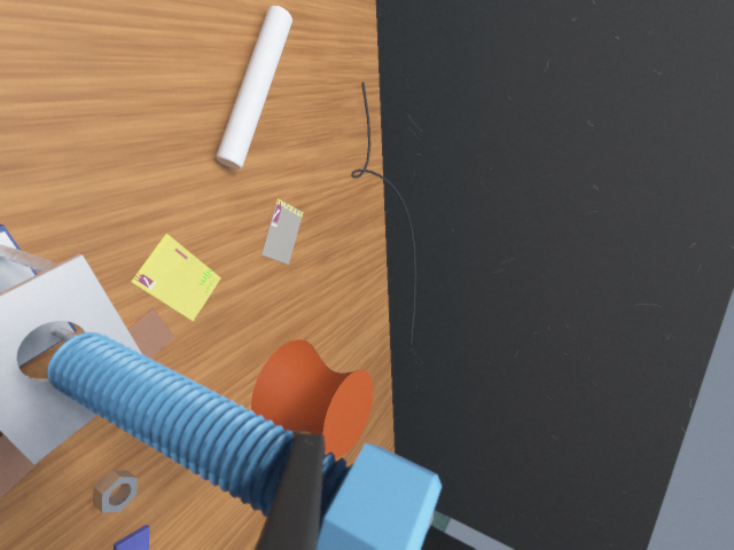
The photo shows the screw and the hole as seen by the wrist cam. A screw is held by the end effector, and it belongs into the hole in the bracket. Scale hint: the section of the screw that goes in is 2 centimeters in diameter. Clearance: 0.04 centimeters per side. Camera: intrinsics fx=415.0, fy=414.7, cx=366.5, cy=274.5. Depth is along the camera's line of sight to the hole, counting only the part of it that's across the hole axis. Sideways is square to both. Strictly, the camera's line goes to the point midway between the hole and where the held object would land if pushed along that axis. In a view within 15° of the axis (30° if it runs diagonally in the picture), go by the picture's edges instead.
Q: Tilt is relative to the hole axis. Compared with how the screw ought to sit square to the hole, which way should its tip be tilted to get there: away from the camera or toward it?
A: Away from the camera
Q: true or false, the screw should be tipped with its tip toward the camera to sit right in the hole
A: false
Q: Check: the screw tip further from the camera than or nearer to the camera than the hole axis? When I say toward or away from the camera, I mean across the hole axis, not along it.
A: Nearer
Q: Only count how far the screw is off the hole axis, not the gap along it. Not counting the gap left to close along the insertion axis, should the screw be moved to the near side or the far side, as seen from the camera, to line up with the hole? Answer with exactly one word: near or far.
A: far
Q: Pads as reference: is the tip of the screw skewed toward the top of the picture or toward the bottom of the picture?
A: Up
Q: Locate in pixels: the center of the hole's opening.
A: (55, 350)
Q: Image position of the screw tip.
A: (79, 360)
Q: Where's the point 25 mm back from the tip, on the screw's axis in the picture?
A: (136, 392)
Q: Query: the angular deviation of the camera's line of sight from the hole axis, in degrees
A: 28.4
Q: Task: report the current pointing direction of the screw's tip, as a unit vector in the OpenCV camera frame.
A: [-0.89, -0.30, 0.33]
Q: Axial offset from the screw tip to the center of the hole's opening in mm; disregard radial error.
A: 16.8 mm
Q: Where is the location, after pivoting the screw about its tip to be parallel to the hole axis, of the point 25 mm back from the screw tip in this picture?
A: (122, 384)
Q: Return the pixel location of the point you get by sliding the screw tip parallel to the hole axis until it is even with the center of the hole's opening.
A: (54, 346)
